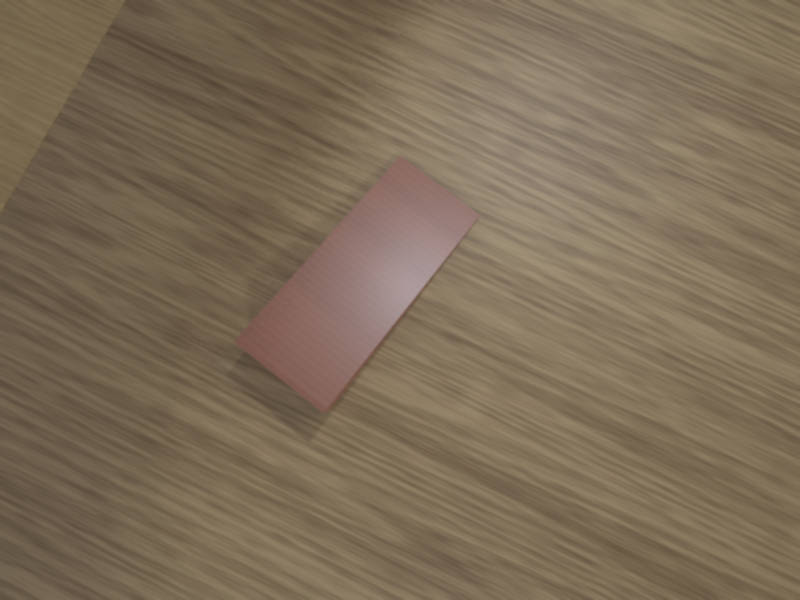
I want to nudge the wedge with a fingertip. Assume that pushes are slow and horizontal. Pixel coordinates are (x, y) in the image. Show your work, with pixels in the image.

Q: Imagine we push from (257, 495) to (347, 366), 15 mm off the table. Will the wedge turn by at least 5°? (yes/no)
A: Center of mass: (345, 302)
Looking along the push, its line passes 16 mm right of the center of mass.
Pushing on the right turns it counterclockwise.
Answer: yes
